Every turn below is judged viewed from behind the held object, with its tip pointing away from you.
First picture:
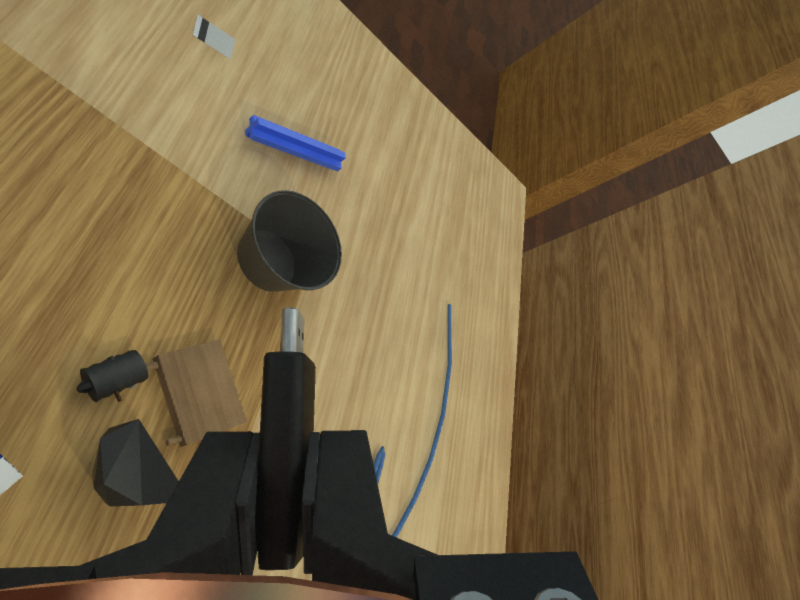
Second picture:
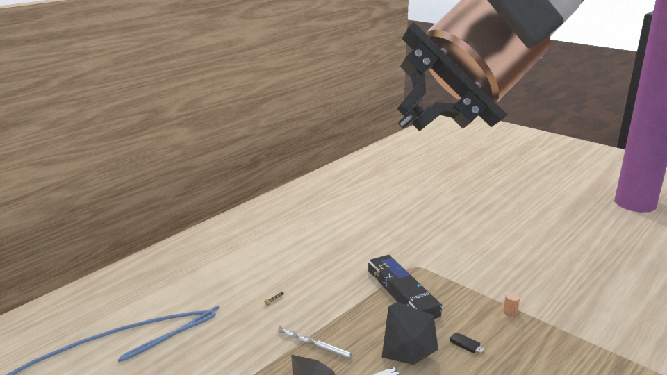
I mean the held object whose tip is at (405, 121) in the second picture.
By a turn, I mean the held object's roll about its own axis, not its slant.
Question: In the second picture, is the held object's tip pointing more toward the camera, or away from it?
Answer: toward
